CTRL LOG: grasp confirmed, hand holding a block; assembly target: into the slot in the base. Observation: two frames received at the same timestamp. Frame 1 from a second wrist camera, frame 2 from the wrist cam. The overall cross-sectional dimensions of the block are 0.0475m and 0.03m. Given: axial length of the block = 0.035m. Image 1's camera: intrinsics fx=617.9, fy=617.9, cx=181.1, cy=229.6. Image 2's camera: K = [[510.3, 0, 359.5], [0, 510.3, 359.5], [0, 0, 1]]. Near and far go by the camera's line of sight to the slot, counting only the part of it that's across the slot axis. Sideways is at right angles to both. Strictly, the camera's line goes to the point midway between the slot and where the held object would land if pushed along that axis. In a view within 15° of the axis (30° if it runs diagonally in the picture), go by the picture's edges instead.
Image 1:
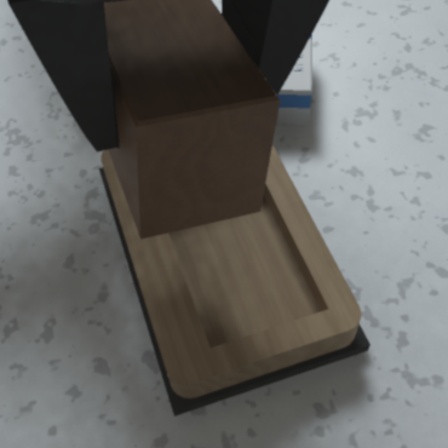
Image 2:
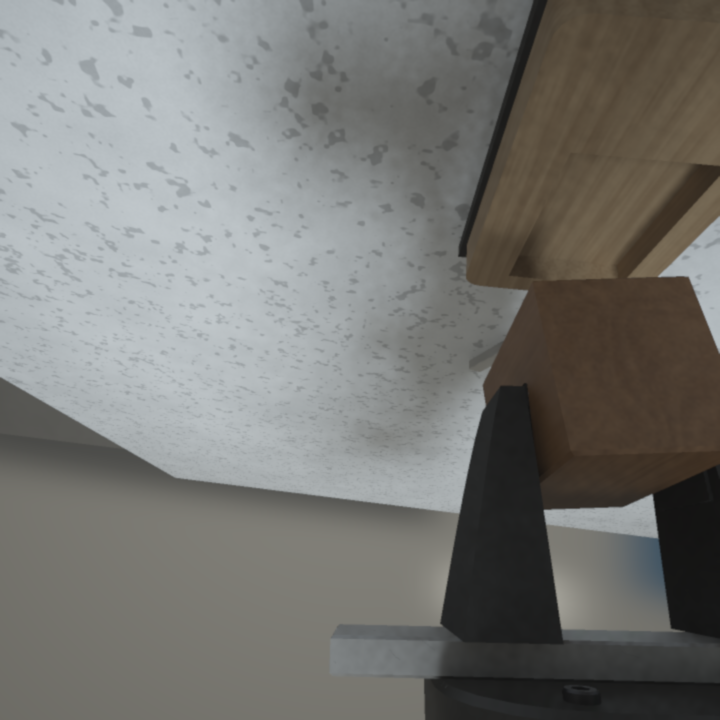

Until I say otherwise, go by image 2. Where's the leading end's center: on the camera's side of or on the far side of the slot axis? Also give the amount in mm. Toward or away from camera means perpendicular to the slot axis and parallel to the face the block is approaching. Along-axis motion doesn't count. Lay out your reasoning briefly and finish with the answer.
Image 2: leading end at [566, 337], slot at [598, 230]
Image 1: leading end at [171, 161], slot at [237, 253]
Let g be the gap along the axis, d the offset away from image 2's camera, and s the offset to the right in image 2
s ≈ -8.9 mm
In image 2 it looks 23.0 mm out along the axis: 0.81 g + 0.59 d + 0.02 s = 23.0
In image 1 it looks 24.4 mm out along the axis: 0.52 g - 0.63 d + 0.57 s = 24.4
Solving: g = 39.2 mm, d = -14.5 mm
So: Camera's side, 14.5 mm
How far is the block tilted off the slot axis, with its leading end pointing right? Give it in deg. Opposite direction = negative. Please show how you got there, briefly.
Leading end at [566, 337]
30 mm back along its center line: [598, 464]
If it were straight, that would be at [572, 466]
The difference has a component of 26.2 px right
At about 5.24 px/mm, that's 26.2 / 5.24 = 5.0 mm
Its rear end leans asin(5.0 / 30) = 10° that way, so its leading end points left
So: -10
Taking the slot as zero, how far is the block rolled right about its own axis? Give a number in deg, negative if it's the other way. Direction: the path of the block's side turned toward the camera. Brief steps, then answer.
Across its leading end, its midline runs from [505, 339] to [627, 335]
Matched to the slot, that would run from [505, 339] to [627, 336]
So it's rolled about 1° left
So: -1
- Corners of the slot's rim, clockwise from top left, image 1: [158, 204], [260, 173], [328, 308], [210, 348]
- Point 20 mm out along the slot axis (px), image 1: [236, 215]
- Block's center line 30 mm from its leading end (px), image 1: [173, 62]
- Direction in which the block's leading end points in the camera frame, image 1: [-0.02, 0.65, 0.76]
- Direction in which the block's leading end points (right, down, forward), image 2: [-0.03, -0.89, 0.46]
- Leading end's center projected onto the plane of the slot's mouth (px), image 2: [560, 203]
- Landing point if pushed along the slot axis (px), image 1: [185, 242]
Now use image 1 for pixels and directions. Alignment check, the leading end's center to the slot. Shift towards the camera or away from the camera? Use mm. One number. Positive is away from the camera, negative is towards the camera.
-5.9
